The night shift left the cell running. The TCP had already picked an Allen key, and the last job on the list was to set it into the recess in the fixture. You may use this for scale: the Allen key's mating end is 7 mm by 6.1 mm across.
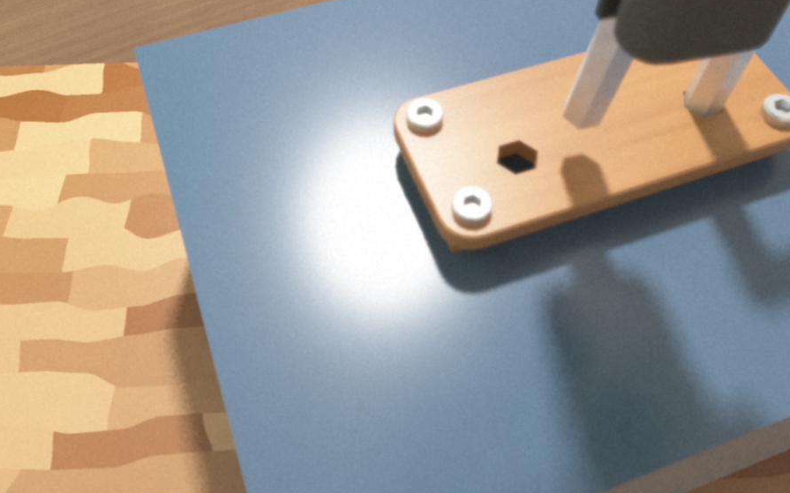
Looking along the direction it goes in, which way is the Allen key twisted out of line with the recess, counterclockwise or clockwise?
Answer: It's twisted 7° clockwise out of line.
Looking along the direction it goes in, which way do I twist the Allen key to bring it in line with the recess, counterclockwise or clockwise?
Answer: Twist it 7° counterclockwise.
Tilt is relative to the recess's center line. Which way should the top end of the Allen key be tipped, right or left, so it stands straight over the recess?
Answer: It should be tipped left.
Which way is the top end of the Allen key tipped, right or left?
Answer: It's tipped right.
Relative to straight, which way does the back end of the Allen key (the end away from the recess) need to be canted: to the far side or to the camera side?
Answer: Far side
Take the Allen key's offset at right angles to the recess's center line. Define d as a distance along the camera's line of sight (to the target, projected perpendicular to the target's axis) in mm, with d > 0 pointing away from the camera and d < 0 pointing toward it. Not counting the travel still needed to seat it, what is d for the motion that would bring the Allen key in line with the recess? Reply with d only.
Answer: -5.9
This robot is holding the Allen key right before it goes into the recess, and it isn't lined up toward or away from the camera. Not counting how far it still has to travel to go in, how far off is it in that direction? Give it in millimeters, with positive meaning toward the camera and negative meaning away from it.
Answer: -5.9 mm
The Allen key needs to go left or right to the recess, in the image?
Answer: Left
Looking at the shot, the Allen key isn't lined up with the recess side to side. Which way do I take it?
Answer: Left
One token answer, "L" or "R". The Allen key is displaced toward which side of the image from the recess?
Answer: R
